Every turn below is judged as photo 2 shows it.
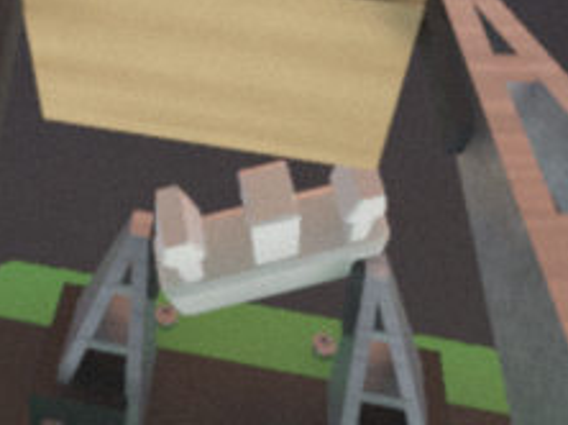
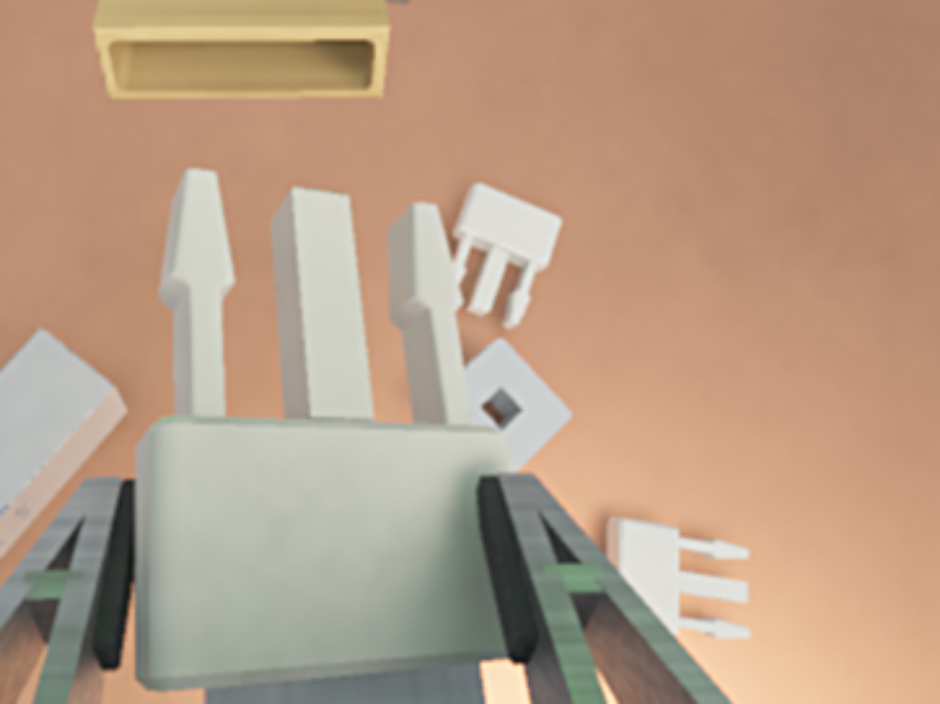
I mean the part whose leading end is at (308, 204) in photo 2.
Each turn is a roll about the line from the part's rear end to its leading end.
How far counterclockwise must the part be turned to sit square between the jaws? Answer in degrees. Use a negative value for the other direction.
20
